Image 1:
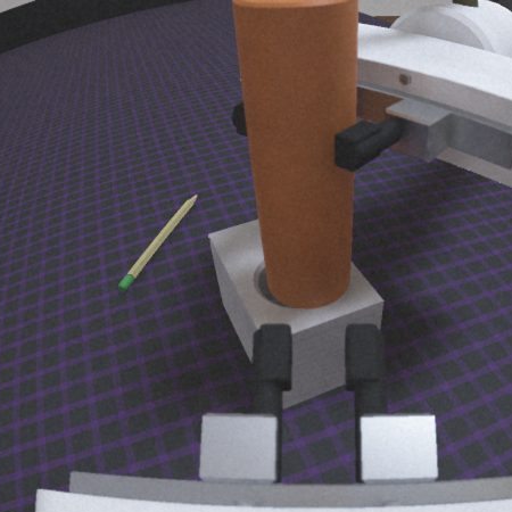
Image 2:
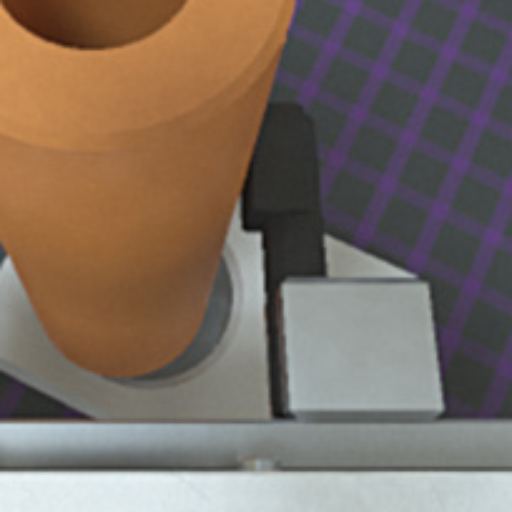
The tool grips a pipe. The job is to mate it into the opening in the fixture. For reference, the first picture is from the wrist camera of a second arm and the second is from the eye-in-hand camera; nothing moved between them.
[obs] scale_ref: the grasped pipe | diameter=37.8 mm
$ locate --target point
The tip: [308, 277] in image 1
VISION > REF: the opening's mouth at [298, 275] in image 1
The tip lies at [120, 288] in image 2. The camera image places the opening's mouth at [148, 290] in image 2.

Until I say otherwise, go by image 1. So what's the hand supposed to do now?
Swing the pipe's rear end 3.4° away from the viewer, pivoting on its tip. Move the pipe 4.6 mm to the left and 4.0 mm away from the viewer. Then slide it straight in.
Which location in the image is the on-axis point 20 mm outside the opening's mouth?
[296, 241]
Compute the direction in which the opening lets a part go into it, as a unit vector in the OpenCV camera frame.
[0.01, 0.65, 0.76]
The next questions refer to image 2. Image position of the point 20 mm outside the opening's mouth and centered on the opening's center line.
[151, 271]
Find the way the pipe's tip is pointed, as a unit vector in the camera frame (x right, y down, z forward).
[0.03, 0.40, 0.92]
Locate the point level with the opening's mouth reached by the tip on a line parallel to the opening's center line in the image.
[120, 290]
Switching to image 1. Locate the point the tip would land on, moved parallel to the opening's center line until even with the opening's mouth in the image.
[308, 281]
